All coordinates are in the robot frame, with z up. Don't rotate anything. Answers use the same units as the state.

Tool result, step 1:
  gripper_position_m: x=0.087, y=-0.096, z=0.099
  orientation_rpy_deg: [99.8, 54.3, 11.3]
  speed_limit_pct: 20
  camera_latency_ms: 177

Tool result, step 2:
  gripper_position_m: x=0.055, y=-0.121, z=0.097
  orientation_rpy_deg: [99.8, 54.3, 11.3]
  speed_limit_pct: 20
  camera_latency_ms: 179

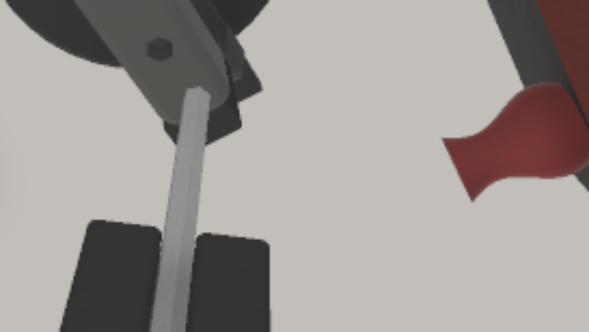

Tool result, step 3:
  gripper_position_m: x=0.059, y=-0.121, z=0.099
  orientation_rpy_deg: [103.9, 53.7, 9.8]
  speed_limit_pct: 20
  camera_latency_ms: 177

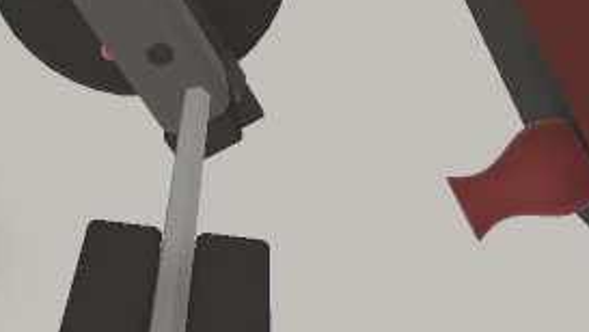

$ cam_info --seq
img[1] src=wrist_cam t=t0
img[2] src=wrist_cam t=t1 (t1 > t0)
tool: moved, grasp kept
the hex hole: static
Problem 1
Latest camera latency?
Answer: 177 ms
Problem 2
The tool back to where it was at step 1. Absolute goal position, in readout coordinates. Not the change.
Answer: x=0.087, y=-0.096, z=0.099
